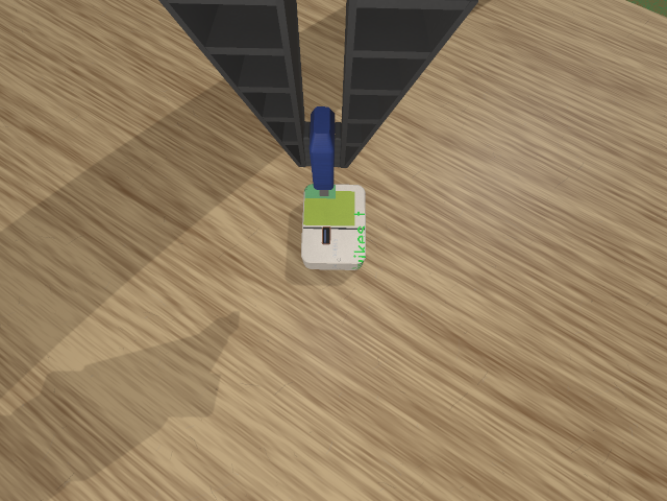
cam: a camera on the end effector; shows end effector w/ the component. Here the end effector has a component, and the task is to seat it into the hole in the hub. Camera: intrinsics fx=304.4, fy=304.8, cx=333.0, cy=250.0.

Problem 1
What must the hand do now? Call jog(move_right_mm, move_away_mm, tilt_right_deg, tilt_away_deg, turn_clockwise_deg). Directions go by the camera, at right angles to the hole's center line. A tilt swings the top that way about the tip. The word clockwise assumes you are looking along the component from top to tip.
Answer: jog(-0.1, -0.1, 0, 0, 0)
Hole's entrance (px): [326, 235]
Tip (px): [324, 185]
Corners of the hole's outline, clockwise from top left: [323, 227], [329, 227], [329, 243], [322, 243]
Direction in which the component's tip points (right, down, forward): [-0.01, 0.28, 0.96]
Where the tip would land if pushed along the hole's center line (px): [326, 235]
